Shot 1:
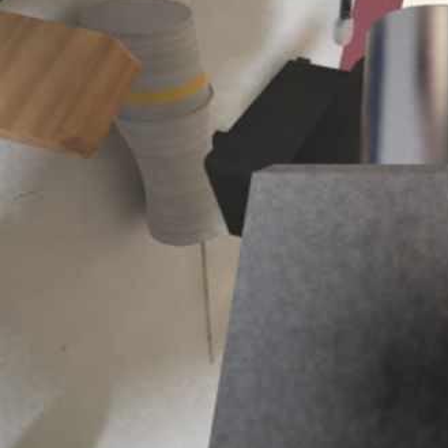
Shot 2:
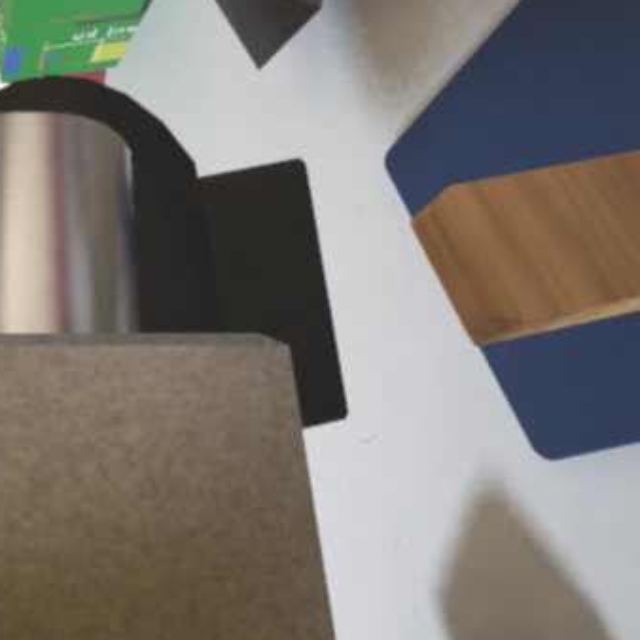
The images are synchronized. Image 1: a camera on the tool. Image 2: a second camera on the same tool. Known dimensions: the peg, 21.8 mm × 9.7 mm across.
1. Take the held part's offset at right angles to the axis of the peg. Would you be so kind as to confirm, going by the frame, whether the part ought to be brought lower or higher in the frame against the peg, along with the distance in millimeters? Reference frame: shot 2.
Lower, 2 mm
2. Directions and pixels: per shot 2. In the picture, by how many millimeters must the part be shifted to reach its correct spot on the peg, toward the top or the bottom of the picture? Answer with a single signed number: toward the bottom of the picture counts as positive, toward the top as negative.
+2 mm
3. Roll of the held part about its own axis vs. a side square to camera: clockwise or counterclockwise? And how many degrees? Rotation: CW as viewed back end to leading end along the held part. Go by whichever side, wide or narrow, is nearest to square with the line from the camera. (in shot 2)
6 degrees clockwise
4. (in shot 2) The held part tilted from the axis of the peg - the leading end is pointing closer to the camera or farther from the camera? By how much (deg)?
2 degrees closer
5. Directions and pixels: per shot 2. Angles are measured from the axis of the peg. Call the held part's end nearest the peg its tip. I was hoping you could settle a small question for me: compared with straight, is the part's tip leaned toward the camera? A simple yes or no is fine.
Yes
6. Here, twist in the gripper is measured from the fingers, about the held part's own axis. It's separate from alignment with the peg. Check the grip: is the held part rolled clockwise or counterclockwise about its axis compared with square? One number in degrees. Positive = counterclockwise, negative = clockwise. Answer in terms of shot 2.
-25
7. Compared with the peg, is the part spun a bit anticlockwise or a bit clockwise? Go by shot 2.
clockwise
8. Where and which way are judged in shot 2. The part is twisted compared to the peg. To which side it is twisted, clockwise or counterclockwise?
Clockwise
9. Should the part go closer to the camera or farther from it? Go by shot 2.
Farther
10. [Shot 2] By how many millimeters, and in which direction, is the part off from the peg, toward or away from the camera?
5 mm toward the camera
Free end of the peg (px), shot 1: (110, 99)
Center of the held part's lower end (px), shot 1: (261, 142)
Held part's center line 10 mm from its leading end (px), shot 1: (310, 152)
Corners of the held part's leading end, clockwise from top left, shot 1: (290, 56), (301, 130), (229, 238), (199, 160)
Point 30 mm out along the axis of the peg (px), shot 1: (264, 135)
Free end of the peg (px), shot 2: (450, 269)
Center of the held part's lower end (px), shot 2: (287, 290)
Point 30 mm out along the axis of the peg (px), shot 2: (258, 309)
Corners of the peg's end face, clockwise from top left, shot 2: (411, 227), (434, 207), (494, 316), (465, 332)
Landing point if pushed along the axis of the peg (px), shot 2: (472, 252)
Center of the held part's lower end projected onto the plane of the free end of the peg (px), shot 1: (126, 111)
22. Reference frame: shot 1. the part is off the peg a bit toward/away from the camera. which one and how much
away, 5 mm
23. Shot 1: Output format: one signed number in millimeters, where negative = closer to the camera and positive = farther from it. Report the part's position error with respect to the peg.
5
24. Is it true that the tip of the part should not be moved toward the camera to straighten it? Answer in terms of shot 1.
No
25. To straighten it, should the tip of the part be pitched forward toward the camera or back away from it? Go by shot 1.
The tip should be pitched forward toward the camera.
